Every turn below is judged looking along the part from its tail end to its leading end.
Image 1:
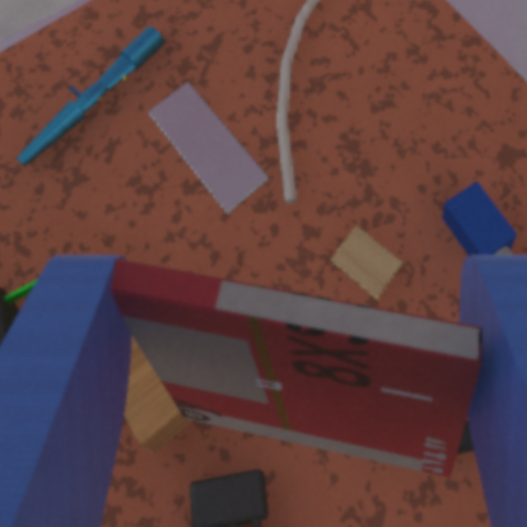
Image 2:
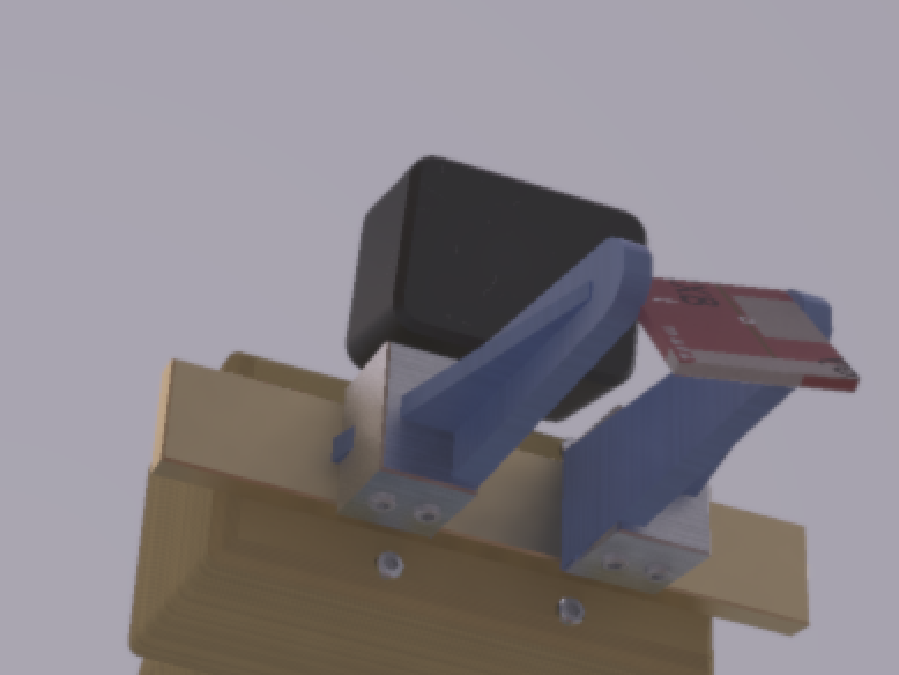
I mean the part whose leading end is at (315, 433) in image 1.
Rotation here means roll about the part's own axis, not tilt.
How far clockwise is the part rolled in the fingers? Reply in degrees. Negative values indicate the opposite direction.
+11
